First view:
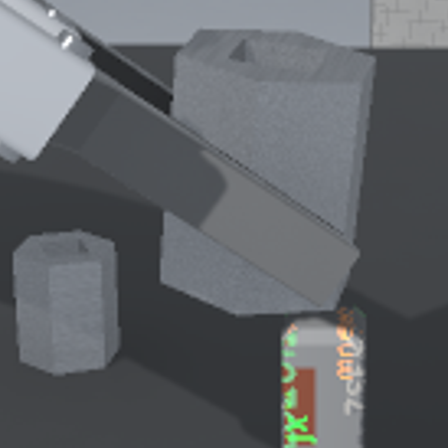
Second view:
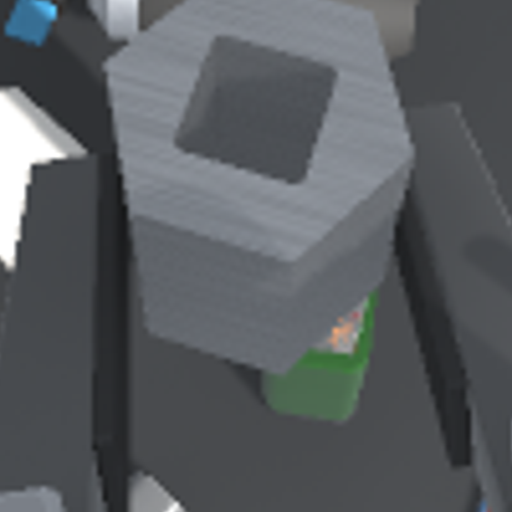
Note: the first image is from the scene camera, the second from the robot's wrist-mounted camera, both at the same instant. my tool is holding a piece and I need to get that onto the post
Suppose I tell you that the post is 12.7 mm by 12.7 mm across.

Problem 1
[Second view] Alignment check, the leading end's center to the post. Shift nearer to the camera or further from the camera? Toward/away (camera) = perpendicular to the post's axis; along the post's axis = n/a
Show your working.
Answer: The second view: leading end at (252, 242), post at (339, 171)
The first view: leading end at (256, 278), post at (324, 317)
Let g be the gap along the axis, d the offset away from the second view's camera, and s the offset to the right in the second view
s ≈ -9.9 mm
In the second view it looks -9.4 mm out along the axis: 0.31 g + 0.95 d + 0.08 s = -9.4
In the first view it looks 5.9 mm out along the axis: 0.92 g + 0.04 d - 0.39 s = 5.9
Solving: g = 2.6 mm, d = -9.9 mm
So: Further

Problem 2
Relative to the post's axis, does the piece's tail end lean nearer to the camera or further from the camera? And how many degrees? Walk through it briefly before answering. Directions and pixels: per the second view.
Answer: If it were straight, the piece would be seen about 15° from end-on
It's seen about 20° from end-on
Its tail end leans 20 - 15 = 5° further from the camera, so its leading end points nearer to the camera
So: Further, 5 degrees

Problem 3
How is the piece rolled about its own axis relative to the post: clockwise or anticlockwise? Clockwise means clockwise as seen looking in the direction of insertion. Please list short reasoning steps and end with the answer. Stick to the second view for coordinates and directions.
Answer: Across its leading end, its midline runs from (133, 205) to (374, 279)
Matched to the post, that would run from (128, 223) to (378, 261)
So it's rolled about 9° clockwise
So: Clockwise

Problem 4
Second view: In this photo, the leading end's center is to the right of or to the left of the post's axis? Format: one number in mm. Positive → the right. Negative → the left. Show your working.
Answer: Leading end at (252, 242), post at (339, 171)
Gap along the axis ≈ 2.6 mm
Pushed straight on, it lands at (252, 248)
Its miss has a component of 82.2 px to the left
Scale that way ≈ 8.32 px/mm
Offset = 82.2 / 8.32 = 9.9 mm
So: -9.9
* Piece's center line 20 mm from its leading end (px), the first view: (268, 158)
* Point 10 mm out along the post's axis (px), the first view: (325, 256)
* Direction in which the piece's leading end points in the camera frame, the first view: [-0.14, 0.90, 0.42]
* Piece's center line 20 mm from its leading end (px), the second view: (255, 173)
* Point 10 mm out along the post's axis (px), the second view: (342, 144)
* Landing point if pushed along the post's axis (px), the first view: (256, 294)
